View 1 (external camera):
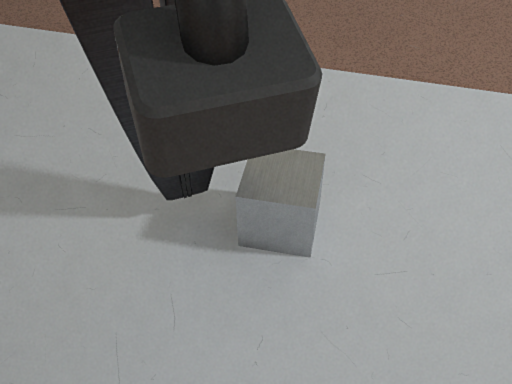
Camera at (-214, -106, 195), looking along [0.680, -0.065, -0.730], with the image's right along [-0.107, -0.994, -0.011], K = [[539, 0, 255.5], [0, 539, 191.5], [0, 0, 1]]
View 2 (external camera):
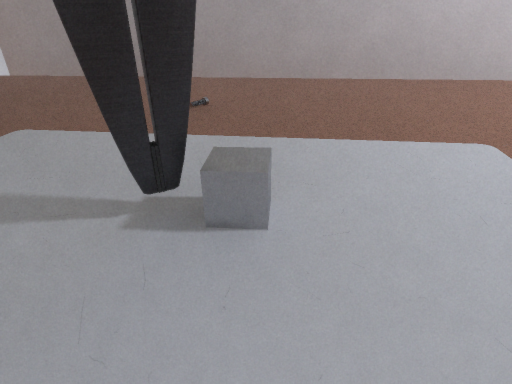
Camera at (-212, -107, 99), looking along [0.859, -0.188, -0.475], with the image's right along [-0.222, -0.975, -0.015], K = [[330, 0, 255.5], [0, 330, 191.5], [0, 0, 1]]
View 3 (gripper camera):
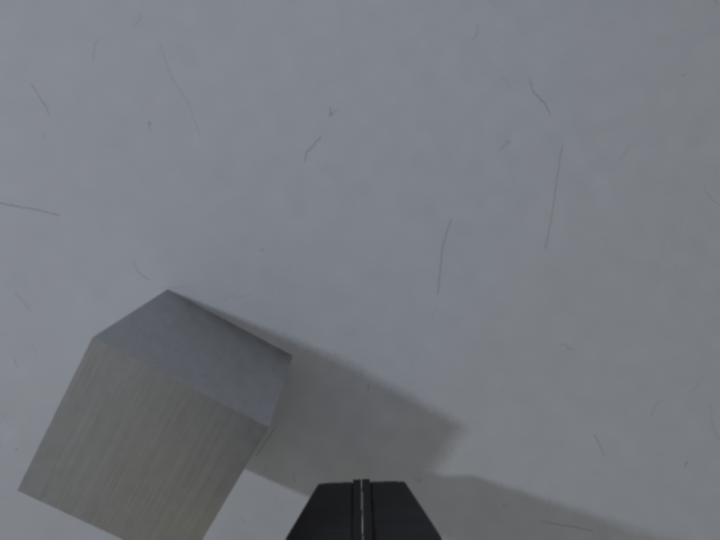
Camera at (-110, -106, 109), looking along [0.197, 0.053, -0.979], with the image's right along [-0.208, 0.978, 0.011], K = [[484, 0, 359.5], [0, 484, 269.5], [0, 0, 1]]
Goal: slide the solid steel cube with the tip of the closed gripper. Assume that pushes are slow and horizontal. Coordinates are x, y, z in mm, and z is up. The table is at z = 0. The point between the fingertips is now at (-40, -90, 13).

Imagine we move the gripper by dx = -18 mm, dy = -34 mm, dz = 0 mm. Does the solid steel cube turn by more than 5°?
Yes

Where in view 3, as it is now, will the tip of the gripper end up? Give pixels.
(222, 396)

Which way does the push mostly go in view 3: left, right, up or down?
left

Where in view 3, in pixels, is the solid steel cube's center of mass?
(175, 412)

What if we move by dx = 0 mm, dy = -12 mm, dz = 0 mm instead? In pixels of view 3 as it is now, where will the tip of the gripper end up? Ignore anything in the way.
(309, 487)

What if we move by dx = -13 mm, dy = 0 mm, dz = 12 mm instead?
(377, 477)
